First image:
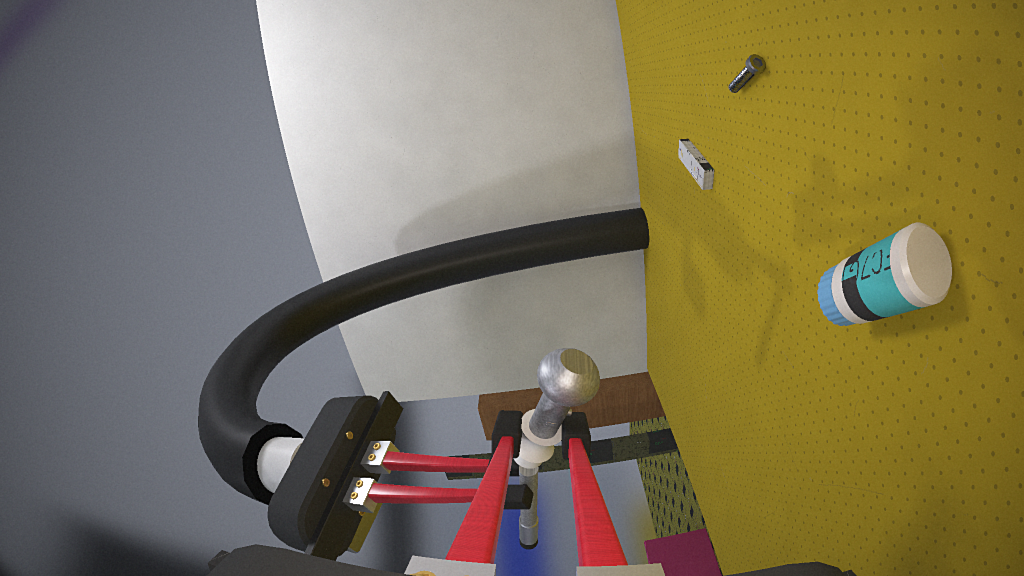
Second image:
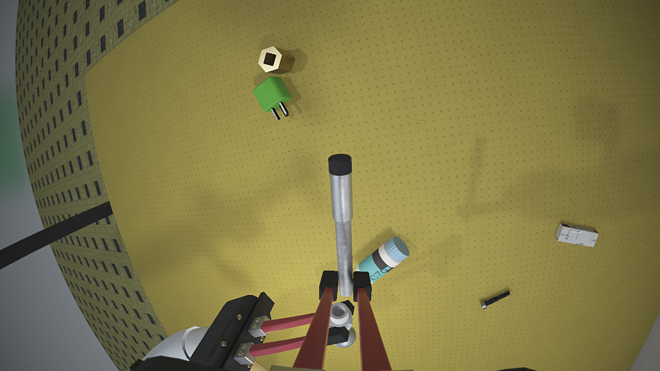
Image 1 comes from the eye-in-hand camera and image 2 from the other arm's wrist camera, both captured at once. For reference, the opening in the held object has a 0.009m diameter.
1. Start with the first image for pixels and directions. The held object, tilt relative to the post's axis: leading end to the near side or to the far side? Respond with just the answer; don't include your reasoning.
far side
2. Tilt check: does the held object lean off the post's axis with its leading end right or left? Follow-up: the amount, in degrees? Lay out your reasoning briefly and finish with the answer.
Leading end at [527, 455]
50 mm back along its center line: [568, 377]
If it were straight, that would be at [527, 370]
The difference has a component of 41.4 px right
At about 3.04 px/mm, that's 41.4 / 3.04 = 13.6 mm
Its tail end leans asin(13.6 / 50) = 16° that way, so its leading end points left
So: left, 16°
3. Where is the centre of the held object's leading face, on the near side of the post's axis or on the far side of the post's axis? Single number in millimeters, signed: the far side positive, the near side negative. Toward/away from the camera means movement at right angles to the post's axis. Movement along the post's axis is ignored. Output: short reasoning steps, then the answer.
The first image: leading end at [527, 455], post at [528, 468]
The second image: leading end at [338, 310], post at [346, 291]
Let g be the gap along the axis, d the offset away from the first image's camera, and s the offset to the right in the first image
s ≈ -0.4 mm
In the first image it looks 5.5 mm out along the axis: 0.53 g + 0.85 d = 5.5
In the second image it looks -5.7 mm across the axis (right is positive): 0.97 d + 0.24 s = -5.7
Solving: g = 19.6 mm, d = -5.8 mm
So: -5.8
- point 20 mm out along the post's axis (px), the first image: [528, 443]
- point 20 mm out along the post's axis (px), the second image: [347, 312]
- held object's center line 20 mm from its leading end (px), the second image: [340, 322]
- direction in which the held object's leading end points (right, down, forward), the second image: [-0.09, -0.77, -0.63]
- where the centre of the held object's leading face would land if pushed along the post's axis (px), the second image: [337, 290]
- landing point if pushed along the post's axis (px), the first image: [527, 479]
